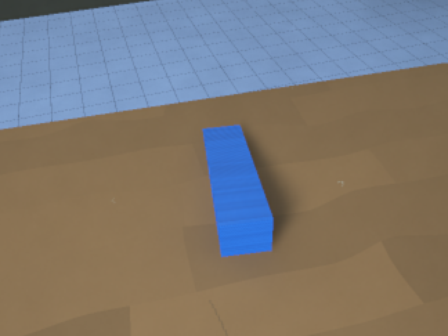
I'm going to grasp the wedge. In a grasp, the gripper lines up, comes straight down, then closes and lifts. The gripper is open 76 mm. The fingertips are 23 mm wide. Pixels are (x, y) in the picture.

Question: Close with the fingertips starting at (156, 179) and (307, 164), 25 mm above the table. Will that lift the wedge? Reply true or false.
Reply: false
